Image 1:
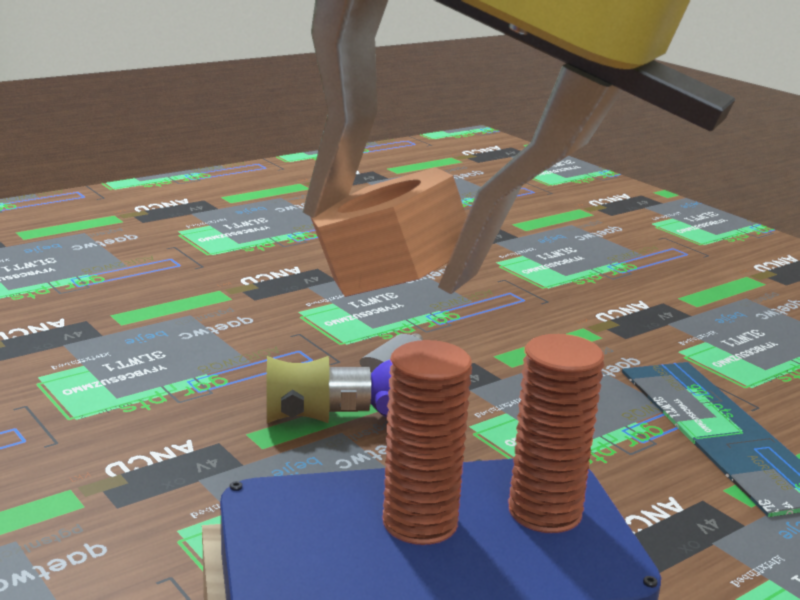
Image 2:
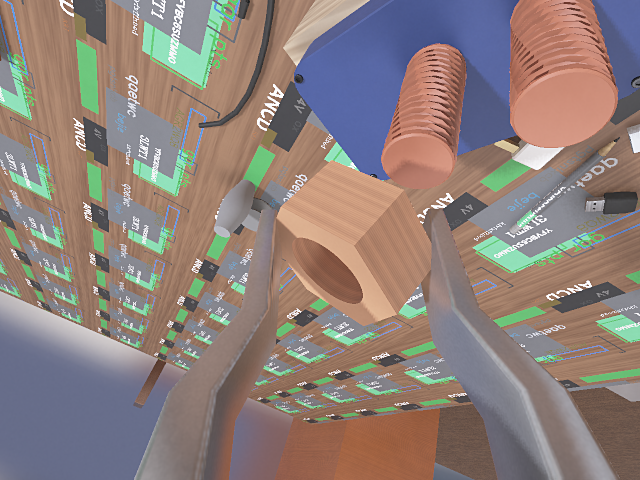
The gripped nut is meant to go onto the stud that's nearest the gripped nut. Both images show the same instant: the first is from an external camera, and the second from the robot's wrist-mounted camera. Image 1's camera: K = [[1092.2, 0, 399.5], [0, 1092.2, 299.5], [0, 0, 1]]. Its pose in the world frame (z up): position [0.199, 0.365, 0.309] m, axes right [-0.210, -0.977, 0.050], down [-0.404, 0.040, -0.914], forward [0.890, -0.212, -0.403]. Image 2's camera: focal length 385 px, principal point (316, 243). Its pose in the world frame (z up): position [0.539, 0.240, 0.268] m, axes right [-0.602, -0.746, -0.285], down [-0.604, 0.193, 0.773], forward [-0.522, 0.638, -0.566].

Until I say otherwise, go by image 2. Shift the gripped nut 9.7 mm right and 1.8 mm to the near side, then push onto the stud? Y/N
No. Tilt the gripped nut's tail end 23° right and 4° to the near side, pivoting on its leading end. Then make that move, and push it straight on.
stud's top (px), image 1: (431, 356)
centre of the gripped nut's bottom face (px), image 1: (403, 264)
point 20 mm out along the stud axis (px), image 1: (435, 292)
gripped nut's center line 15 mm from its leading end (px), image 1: (385, 214)
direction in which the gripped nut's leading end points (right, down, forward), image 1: [0.33, 0.91, 0.27]
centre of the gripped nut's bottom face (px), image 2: (369, 223)
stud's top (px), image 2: (417, 164)
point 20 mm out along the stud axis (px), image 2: (407, 209)
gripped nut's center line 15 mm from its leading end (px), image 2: (338, 258)
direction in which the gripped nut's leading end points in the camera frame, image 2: [0.63, -0.66, 0.41]
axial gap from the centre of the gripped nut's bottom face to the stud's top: 27.1 mm
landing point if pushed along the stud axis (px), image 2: (386, 162)
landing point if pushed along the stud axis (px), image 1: (398, 350)
